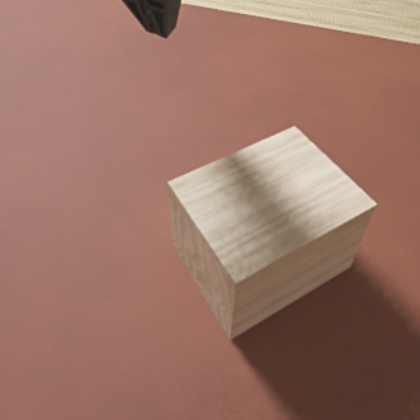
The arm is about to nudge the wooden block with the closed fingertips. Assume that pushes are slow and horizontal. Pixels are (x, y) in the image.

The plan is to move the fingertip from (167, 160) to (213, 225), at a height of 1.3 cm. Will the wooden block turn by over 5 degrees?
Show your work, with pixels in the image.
In the image, it goes mostly down.
The center of mass is at (264, 227). Projected to the push's height, it's at (262, 235).
The push's line passes left of the center of mass.
Pushing down, left of the center of mass, turns it counterclockwise.
Answer: Yes
